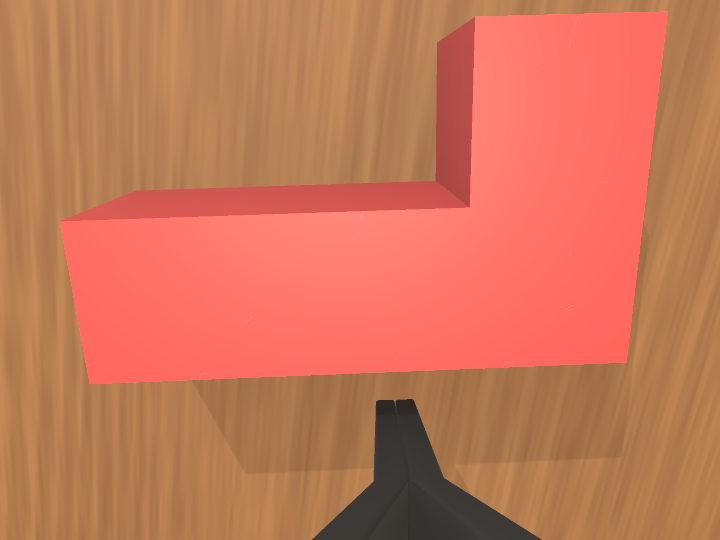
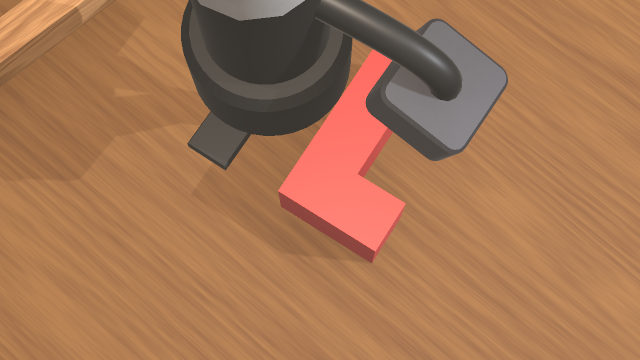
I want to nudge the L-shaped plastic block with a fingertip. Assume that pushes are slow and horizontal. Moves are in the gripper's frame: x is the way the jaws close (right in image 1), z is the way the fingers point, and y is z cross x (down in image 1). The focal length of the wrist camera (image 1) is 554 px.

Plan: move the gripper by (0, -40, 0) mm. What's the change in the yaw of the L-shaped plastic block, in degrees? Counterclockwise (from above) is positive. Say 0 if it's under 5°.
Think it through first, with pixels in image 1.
The push goes from (395, 444) to (395, 274).
In image 1, it goes mostly up.
The center of mass is at (393, 233).
The push's line passes through the center of mass.
Pushing up, through the center of mass, slides it with almost no turn.
Answer: 0
